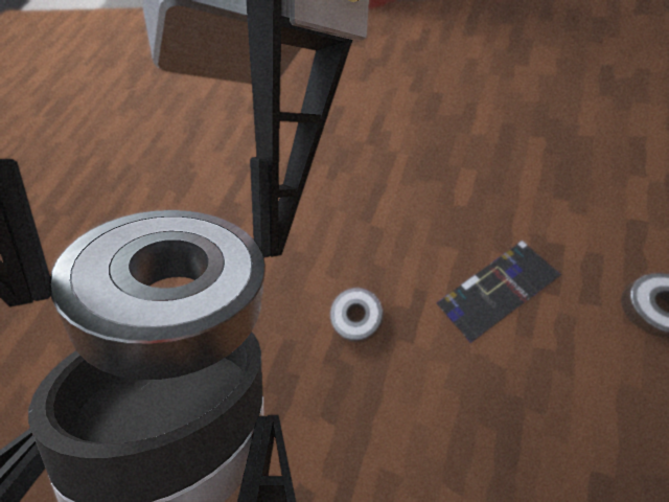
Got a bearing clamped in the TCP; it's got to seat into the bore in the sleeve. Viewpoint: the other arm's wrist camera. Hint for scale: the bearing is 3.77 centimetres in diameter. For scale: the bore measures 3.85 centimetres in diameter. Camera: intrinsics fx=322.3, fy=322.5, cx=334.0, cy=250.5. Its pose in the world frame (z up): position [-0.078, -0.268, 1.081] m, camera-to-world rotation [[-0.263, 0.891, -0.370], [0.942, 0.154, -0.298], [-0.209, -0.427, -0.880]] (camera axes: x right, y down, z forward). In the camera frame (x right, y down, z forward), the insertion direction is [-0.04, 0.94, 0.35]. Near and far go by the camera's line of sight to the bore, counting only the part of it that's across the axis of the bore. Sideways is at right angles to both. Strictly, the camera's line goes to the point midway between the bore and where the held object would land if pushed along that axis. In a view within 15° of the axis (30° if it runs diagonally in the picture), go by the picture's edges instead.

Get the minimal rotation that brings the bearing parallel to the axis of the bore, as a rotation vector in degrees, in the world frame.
[11, -13, 12]
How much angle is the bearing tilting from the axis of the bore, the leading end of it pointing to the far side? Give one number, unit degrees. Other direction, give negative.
+21
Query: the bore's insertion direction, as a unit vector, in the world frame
[0.72, 0.00, -0.70]
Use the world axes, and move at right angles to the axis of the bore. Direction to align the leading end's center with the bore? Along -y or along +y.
-y
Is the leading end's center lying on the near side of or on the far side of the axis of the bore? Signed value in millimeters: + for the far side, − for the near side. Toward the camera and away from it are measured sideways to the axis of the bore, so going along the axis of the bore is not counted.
+0.6
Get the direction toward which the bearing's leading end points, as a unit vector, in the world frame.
[0.51, -0.28, -0.81]
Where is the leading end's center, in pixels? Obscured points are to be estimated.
(174,300)
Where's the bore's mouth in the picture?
(160,364)
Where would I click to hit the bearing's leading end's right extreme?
(257,284)
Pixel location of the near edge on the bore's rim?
(167,428)
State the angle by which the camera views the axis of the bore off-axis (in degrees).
54°
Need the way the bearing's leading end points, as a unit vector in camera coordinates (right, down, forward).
[-0.23, 0.76, 0.61]
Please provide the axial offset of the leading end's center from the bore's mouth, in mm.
15.5 mm
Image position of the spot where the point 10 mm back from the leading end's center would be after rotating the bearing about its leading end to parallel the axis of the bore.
(168,258)
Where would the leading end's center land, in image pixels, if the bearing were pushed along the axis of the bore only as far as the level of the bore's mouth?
(182,357)
